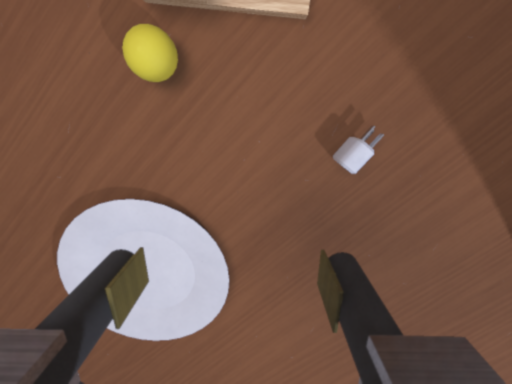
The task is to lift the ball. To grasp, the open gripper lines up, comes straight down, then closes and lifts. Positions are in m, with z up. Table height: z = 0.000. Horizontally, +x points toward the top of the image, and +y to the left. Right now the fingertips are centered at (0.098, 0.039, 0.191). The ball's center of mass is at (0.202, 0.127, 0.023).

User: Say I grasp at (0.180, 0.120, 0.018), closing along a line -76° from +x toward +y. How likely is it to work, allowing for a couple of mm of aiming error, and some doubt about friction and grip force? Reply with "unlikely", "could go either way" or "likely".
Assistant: could go either way
